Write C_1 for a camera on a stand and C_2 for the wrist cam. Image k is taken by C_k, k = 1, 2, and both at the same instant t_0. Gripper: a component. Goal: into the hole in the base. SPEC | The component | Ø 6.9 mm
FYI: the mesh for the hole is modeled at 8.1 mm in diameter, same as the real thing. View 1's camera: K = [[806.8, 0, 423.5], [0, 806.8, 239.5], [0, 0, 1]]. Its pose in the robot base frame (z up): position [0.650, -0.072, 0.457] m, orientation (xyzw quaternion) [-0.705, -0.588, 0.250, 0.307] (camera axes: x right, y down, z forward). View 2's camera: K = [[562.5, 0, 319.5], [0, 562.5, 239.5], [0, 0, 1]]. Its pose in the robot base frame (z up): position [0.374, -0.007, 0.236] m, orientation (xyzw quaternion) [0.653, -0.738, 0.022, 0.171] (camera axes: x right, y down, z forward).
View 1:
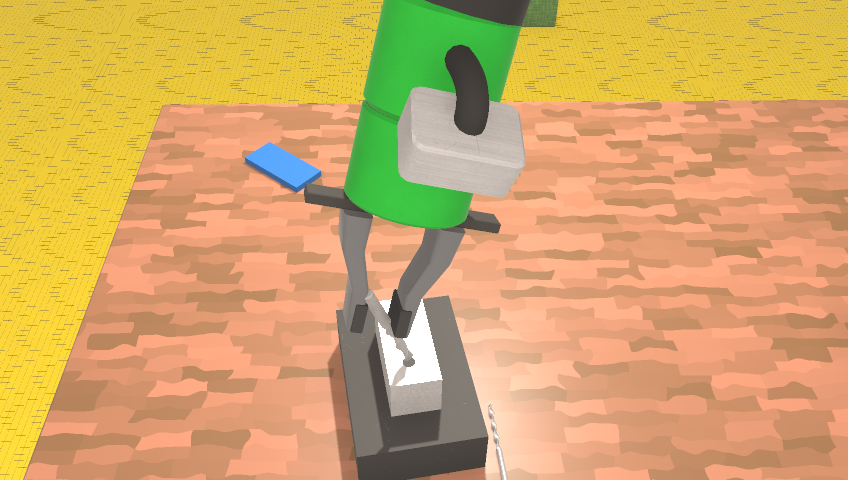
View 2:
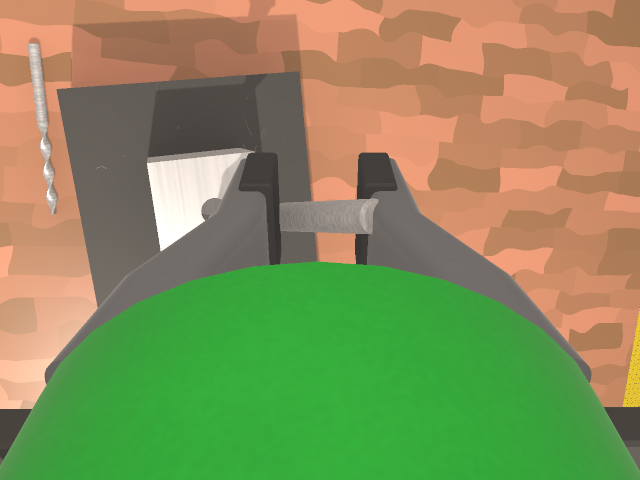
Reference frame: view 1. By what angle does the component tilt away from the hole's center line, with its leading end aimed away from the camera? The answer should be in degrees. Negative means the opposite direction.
+9.4
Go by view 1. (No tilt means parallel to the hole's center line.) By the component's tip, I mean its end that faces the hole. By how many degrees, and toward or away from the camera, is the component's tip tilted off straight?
9.4 degrees, away from the camera.
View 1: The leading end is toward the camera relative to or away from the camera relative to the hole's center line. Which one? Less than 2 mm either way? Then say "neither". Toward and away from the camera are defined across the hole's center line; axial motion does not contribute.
neither
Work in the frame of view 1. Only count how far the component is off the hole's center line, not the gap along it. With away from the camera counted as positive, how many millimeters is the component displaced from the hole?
1.5 mm
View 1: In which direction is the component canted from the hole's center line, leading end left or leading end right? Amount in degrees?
Right, 17.5°
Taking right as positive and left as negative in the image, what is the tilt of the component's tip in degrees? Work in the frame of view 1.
17.5°
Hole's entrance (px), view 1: (408, 361)
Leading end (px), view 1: (408, 357)
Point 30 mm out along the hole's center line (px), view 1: (408, 329)
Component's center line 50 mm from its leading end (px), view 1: (381, 316)
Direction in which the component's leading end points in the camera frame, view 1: [0.29, 0.58, 0.76]
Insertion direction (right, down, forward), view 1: [-0.01, 0.73, 0.69]
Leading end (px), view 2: (215, 217)
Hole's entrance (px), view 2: (214, 211)
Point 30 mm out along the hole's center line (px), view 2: (227, 228)
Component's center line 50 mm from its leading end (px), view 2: (306, 216)
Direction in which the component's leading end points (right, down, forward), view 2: [-0.56, -0.03, 0.83]
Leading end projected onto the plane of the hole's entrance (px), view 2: (214, 216)
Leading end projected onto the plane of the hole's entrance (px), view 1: (408, 359)
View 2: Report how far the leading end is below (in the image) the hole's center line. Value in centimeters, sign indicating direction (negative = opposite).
+0.15
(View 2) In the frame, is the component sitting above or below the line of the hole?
Below
